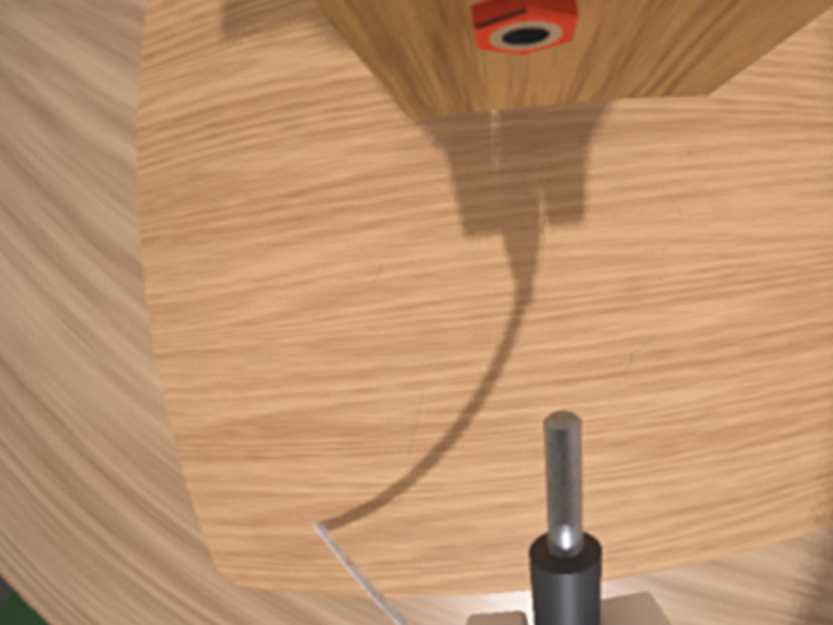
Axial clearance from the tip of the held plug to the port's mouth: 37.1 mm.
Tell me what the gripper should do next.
Swing the held plug's tail end 4 degrees right and 6 degrees closer to the camera, pivoting on its leading end. Shift the held plug 4 mm closer to the camera. Then guide it straight in.
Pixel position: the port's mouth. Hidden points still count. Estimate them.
[525, 36]
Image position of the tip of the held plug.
[562, 416]
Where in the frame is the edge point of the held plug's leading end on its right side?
[576, 415]
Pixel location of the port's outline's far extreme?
[526, 45]
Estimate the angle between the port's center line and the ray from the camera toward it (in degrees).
67
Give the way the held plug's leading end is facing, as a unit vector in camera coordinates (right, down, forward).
[-0.05, -0.98, -0.17]
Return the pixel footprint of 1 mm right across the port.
10.7
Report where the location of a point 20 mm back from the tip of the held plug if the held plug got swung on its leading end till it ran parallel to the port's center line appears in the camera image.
[577, 571]
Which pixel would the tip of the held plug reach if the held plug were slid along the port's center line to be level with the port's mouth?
[522, 51]
